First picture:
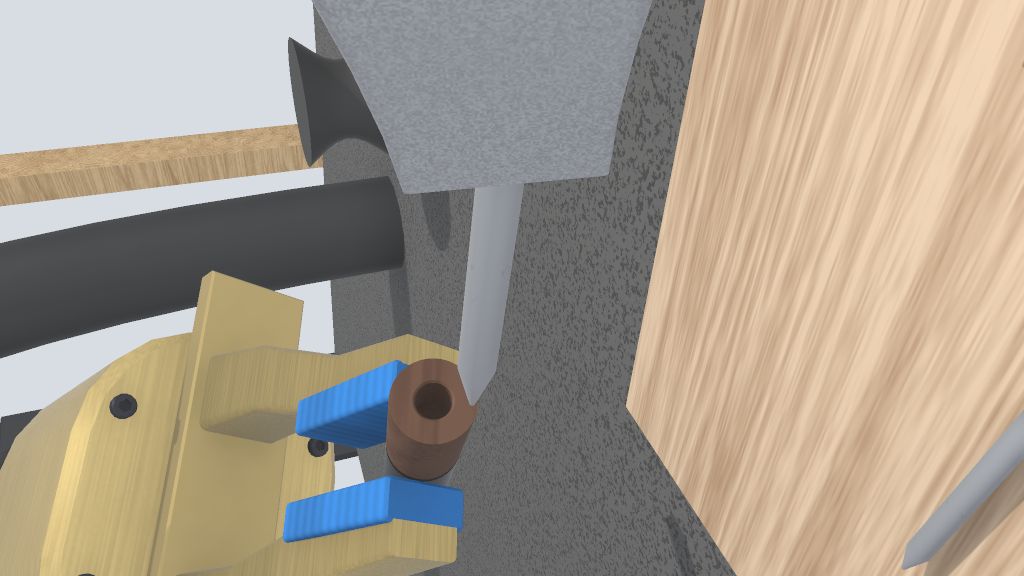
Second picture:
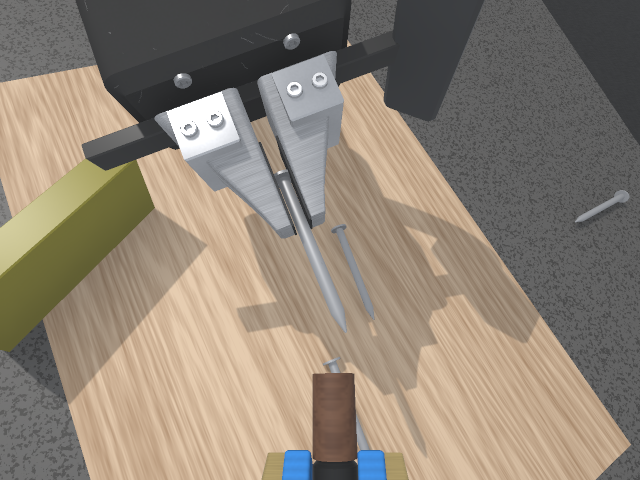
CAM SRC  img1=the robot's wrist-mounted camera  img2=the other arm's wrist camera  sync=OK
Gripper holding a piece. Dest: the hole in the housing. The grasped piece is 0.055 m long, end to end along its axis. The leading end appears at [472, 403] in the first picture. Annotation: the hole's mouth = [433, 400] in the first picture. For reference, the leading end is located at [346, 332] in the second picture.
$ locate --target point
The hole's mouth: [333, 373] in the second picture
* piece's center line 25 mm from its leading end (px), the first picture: [493, 231]
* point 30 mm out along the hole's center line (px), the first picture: [456, 301]
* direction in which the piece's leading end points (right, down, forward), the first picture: [-0.11, 0.73, 0.68]
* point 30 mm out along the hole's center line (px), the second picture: [330, 267]
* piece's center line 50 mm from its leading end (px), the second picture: [287, 190]
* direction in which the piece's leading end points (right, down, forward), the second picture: [0.37, 0.87, -0.33]
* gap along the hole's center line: 11.3 mm
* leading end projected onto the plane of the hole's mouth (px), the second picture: [347, 373]
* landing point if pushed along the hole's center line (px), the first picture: [462, 430]

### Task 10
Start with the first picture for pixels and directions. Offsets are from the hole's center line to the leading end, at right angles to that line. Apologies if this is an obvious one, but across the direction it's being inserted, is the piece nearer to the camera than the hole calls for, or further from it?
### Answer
nearer

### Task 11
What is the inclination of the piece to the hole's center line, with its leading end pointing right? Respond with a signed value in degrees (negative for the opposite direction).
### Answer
+7

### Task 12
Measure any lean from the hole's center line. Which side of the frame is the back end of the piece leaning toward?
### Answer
Left

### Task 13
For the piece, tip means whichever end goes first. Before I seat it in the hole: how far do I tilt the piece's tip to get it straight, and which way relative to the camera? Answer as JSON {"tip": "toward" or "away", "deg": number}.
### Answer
{"tip": "away", "deg": 20}

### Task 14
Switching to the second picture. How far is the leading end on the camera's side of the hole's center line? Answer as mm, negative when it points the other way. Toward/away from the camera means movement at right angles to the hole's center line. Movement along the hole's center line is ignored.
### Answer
-3.6

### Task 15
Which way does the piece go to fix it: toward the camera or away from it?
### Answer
Toward the camera, 3.6 mm.
